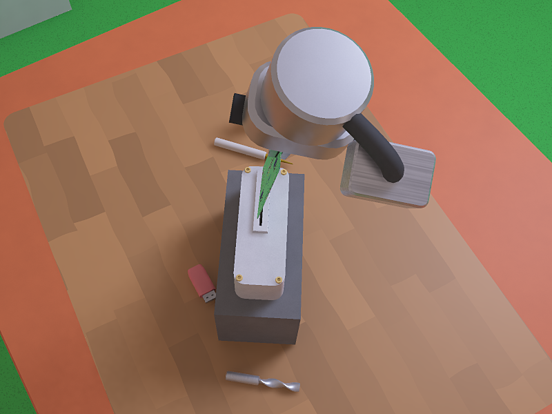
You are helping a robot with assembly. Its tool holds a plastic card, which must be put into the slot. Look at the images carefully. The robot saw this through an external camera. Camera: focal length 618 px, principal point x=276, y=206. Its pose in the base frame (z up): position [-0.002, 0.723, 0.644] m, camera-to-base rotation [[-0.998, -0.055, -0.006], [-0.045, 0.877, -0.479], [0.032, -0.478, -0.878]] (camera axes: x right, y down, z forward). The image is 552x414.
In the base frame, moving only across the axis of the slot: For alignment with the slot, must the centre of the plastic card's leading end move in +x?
No
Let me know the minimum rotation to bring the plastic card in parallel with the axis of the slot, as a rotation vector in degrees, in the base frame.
[0, 11, 0]
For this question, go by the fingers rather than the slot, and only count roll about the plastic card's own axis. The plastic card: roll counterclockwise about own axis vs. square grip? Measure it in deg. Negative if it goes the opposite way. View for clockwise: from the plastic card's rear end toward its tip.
0.0
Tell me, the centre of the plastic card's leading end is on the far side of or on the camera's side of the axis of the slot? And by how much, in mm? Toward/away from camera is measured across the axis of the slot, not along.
Camera's side, 8.2 mm
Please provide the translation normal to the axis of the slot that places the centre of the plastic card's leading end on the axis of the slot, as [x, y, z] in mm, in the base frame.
[-1.4, -8.3, 0.0]
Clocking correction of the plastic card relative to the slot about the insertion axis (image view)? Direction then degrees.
CCW 2.6 deg
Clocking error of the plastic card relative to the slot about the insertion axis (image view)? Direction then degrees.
CW 2.6 deg
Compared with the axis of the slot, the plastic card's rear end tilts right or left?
Right
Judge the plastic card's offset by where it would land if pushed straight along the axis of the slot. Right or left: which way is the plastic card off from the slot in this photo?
It's off to the left.
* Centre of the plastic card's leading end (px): x=260, y=192
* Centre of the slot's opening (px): x=262, y=199
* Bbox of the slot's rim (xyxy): [259, 175, 265, 225]
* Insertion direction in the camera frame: [-0.03, 0.48, 0.88]
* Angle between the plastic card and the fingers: 13.7°
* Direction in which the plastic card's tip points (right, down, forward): [-0.22, 0.46, 0.86]
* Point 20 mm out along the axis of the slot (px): x=262, y=189
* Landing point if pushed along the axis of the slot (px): x=260, y=207
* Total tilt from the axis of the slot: 11.1°
